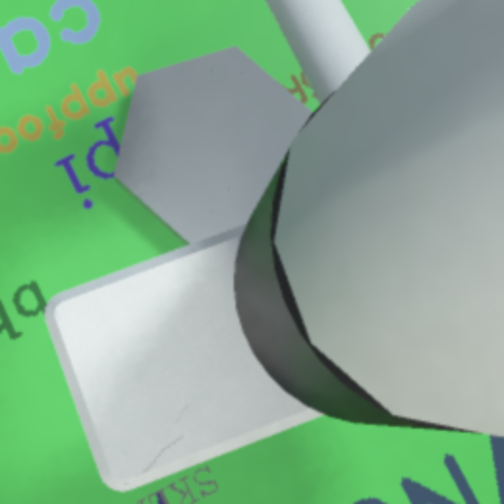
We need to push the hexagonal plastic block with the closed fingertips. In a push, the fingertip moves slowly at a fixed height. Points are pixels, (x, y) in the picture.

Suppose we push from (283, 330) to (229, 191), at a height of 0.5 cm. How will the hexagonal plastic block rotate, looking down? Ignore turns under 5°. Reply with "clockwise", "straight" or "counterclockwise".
straight
